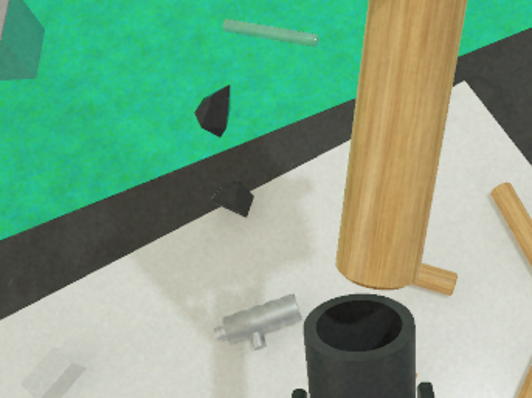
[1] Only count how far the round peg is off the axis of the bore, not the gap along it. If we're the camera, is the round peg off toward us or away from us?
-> toward us
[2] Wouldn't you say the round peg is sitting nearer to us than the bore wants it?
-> Yes
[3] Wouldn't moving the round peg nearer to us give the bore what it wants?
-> No
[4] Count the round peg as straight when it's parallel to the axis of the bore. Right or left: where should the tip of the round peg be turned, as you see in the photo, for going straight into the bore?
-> right
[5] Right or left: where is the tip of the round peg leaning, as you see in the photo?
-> left
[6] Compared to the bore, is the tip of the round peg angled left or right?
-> Left.
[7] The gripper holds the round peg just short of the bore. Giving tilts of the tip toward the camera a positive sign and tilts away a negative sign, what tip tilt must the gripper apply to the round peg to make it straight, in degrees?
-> -5.6°
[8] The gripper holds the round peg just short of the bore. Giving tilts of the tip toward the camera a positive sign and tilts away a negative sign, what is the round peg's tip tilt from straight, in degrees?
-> +5.6°
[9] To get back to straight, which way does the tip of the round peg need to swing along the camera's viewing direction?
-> Away from the camera
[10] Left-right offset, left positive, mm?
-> -3.5 mm
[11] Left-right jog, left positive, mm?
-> 3.5 mm
